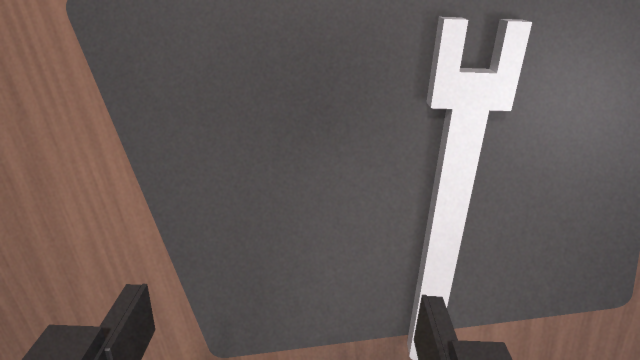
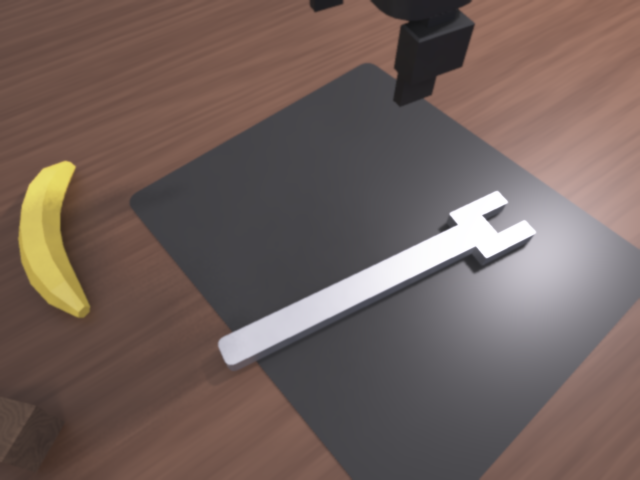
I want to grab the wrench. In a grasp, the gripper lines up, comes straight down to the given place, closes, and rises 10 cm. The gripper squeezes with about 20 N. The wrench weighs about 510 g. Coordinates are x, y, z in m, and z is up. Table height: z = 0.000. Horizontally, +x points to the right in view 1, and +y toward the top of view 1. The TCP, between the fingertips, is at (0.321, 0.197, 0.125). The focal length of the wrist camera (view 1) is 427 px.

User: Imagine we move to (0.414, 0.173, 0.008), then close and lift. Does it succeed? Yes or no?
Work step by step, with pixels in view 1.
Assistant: Open fingertips: (374, 204) and (525, 210)
Their height above the table: 0.008 m
Way in: clear.
The fingers overlap it by 0.004 m from their tips.
Width at the pads: 0.019 m
Once gripped, the pads press on it head-on.
Weight: about 510 g
Center of mass: (449, 204), 0.001 m horizontally from the middle of where it's gripped
The pads can hold that.
Answer: Yes

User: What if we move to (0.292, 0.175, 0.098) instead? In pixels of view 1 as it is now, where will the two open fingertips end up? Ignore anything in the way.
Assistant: (117, 300) and (334, 308)

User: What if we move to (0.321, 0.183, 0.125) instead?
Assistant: (158, 334) and (413, 344)
